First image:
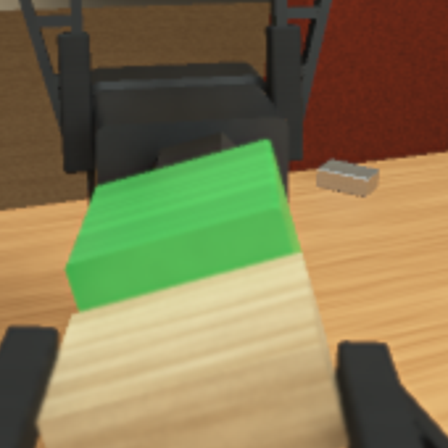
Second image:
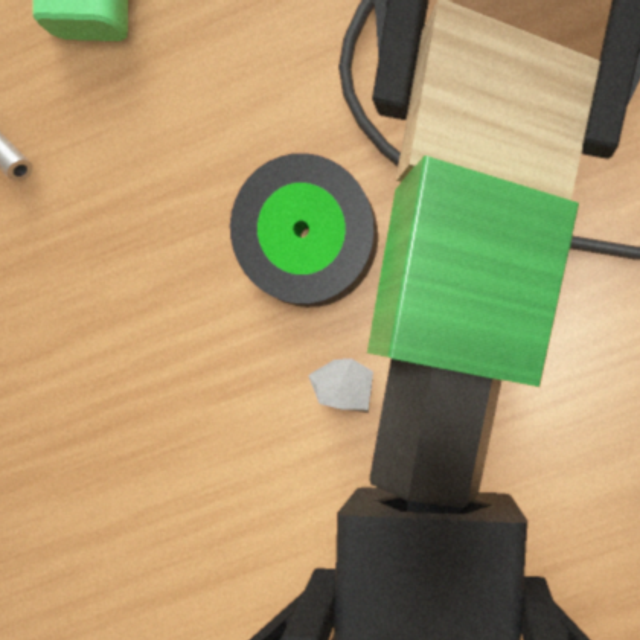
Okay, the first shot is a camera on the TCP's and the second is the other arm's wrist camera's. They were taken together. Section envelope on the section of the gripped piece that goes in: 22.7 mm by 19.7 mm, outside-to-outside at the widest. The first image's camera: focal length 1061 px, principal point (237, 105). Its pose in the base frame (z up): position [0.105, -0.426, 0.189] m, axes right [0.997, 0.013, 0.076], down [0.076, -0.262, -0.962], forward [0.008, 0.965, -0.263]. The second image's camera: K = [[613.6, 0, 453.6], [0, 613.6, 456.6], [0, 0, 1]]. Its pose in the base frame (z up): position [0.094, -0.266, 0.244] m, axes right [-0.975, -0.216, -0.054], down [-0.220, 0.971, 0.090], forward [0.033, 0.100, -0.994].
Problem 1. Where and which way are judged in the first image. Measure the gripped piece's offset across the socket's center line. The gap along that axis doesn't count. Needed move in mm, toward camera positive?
-3 mm
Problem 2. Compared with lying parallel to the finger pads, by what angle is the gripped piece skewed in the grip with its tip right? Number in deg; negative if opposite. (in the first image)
0
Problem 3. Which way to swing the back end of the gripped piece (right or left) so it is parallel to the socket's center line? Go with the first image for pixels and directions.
Right
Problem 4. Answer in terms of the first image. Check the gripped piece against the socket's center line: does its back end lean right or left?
Left
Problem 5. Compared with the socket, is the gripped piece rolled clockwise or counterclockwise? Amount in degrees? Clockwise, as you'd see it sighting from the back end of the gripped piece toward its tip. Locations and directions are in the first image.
Counterclockwise, 15 deg
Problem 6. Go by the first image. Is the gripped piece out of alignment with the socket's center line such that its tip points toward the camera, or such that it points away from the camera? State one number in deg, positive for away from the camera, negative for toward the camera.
4
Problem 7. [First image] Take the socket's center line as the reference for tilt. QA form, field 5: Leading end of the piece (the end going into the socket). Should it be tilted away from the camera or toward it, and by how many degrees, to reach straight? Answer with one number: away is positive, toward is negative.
-4°
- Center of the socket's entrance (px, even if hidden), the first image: (194, 204)
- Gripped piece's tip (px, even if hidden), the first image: (206, 189)
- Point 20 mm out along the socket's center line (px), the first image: (209, 245)
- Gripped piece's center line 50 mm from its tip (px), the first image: (200, 303)
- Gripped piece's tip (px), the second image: (424, 492)
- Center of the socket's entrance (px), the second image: (433, 502)
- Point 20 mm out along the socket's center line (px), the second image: (438, 404)
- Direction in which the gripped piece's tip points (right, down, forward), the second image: [-0.19, 0.97, 0.14]
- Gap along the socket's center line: 3 mm
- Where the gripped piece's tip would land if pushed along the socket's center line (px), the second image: (423, 505)
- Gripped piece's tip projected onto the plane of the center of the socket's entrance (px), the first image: (204, 184)
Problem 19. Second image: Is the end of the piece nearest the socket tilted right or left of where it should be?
left
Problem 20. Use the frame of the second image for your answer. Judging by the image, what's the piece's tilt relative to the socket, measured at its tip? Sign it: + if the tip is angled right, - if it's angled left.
-8°
